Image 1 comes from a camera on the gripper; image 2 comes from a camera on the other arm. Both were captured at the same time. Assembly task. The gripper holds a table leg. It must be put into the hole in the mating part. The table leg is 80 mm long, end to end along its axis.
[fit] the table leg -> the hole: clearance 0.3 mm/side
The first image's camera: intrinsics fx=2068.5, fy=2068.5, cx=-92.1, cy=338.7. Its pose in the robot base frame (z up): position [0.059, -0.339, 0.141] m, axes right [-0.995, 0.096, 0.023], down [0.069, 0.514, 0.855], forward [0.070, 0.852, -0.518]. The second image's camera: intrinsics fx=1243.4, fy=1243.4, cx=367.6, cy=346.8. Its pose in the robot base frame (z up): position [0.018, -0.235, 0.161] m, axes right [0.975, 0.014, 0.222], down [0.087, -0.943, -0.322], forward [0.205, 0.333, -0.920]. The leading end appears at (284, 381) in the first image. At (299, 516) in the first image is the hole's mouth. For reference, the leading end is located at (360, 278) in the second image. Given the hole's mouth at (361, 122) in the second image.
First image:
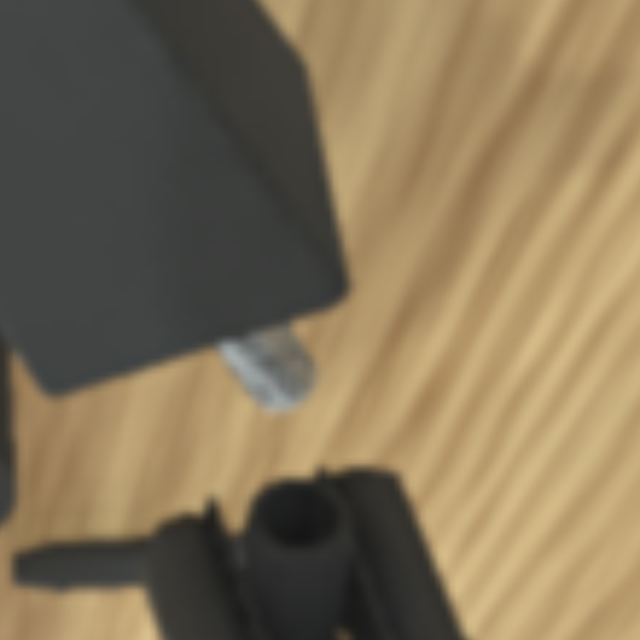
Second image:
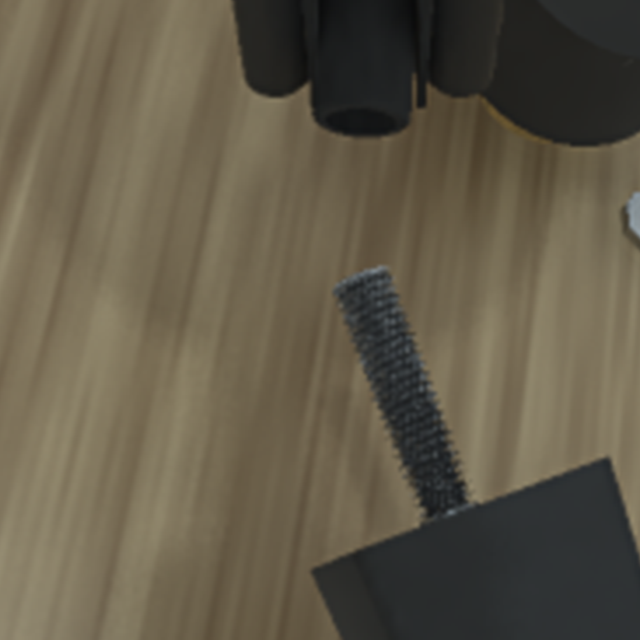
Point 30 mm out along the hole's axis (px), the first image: (318, 285)
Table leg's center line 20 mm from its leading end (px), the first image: (192, 249)
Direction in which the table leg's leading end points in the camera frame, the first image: [0.48, 0.51, 0.72]
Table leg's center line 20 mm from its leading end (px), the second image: (436, 480)
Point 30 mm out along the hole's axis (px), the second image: (344, 446)
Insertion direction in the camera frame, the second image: [0.05, -0.98, 0.19]
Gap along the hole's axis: 13.8 mm
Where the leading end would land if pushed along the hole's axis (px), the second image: (367, 137)
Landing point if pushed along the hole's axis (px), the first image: (277, 481)
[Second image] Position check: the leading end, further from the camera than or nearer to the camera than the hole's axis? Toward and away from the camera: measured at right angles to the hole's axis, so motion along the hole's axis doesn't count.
Further
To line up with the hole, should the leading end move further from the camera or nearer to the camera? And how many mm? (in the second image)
4.1 mm nearer
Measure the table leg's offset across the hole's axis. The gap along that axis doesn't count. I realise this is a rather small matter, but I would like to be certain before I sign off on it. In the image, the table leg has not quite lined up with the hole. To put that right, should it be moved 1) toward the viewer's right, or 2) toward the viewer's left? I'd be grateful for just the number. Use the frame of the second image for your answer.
2
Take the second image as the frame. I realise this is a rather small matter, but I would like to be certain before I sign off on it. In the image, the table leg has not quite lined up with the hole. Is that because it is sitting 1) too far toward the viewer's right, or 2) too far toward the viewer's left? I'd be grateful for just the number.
1
